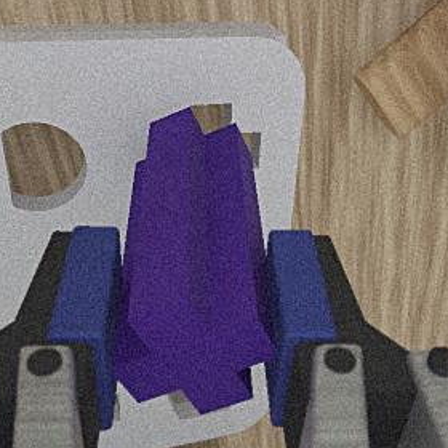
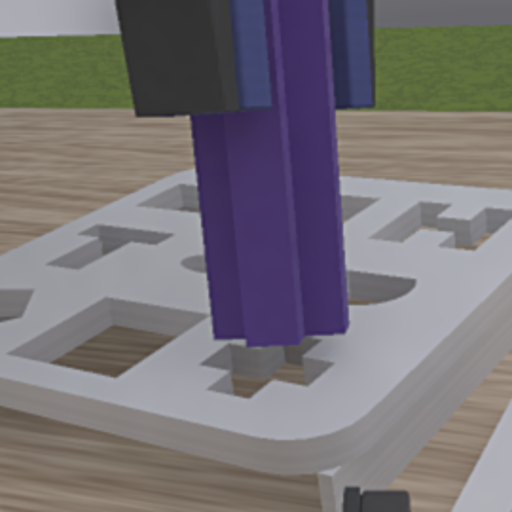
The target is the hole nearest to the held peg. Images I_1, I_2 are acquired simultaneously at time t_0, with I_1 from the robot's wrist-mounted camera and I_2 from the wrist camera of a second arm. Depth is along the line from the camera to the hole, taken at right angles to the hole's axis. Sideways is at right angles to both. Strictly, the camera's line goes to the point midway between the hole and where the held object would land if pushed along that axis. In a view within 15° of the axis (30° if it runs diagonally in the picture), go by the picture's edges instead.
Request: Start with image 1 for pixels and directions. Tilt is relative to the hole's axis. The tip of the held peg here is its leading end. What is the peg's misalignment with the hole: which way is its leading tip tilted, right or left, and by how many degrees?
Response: Right, 14 degrees
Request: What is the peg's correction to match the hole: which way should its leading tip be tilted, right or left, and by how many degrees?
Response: Left, 14 degrees
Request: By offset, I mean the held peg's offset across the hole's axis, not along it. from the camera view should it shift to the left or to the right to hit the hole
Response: to the right
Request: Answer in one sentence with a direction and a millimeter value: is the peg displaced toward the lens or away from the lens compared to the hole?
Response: It is displaced 3.6 mm toward the lens.
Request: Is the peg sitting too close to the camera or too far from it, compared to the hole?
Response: Too close
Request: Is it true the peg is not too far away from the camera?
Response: Yes
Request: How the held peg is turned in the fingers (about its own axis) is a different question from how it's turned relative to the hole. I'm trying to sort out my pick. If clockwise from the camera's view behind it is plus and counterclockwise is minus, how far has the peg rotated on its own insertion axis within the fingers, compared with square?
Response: -27°
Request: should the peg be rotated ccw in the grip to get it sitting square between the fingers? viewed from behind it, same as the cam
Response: no
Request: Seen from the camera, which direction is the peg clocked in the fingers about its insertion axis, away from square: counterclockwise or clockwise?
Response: counterclockwise
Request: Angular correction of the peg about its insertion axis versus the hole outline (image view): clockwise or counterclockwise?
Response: clockwise
